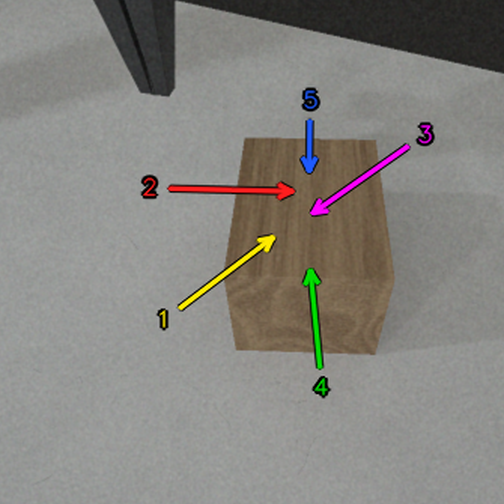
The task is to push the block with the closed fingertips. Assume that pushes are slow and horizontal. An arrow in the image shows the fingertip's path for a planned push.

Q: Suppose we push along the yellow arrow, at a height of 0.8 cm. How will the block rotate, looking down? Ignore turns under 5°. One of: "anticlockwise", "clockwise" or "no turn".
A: clockwise
